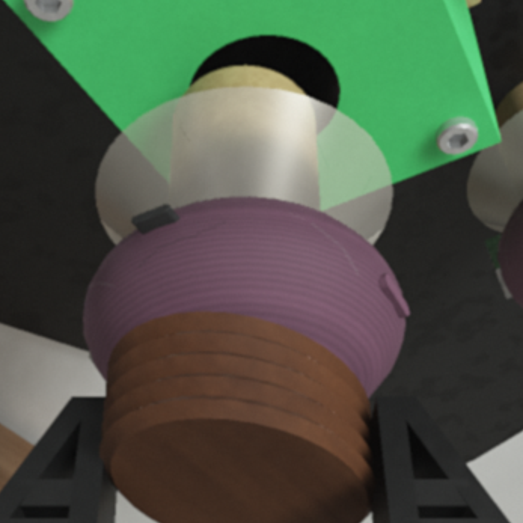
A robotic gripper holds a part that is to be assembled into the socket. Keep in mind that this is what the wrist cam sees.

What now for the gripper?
Tilt the part's rear end 2° right, pivoting on its tip. Shift the part 3.1 mm right and 1.1 mm closer to the camera. Then push it straight in.
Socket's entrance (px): [264, 99]
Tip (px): [244, 122]
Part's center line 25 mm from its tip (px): [244, 256]
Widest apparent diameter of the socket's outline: 153 px
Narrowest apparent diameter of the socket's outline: 119 px
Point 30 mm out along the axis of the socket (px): [275, 264]
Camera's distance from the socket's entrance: 13.6 cm
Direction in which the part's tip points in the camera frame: [0.00, -0.85, 0.52]
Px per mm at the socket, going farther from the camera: 5.5
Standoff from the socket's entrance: 3.1 mm
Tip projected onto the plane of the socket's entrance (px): [243, 106]
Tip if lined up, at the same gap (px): [265, 114]
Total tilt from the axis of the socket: 3°
